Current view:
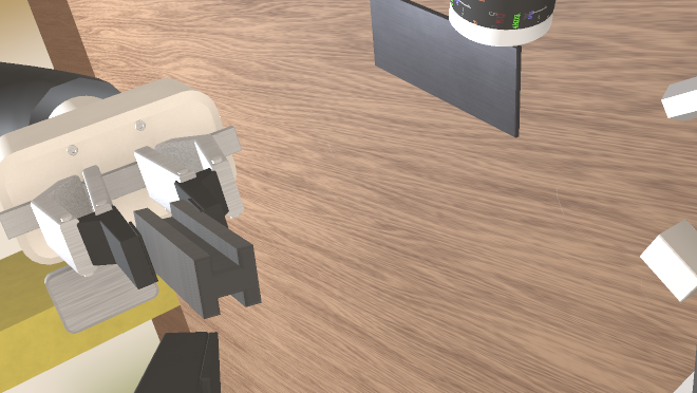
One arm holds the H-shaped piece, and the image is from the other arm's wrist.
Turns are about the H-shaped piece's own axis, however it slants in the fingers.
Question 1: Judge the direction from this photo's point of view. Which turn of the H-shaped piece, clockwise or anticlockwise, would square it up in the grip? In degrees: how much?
9 degrees anticlockwise
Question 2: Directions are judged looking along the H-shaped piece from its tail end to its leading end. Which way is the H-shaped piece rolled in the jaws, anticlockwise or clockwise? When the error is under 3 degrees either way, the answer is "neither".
anticlockwise
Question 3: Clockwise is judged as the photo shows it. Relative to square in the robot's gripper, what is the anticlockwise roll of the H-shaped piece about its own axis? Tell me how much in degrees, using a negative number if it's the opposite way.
-9
